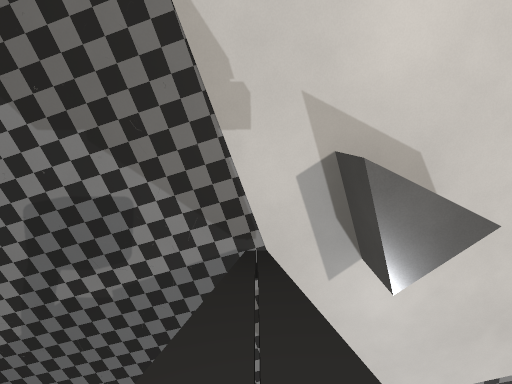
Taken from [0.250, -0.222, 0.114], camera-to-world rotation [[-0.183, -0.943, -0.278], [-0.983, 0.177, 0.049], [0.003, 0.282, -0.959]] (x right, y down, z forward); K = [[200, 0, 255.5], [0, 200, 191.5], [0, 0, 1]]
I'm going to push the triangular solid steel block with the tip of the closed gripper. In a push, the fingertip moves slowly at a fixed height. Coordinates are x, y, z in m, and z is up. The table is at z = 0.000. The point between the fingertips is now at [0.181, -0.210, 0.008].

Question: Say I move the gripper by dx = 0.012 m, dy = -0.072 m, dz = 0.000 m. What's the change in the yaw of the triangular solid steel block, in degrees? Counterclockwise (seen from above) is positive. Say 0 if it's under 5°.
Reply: 0
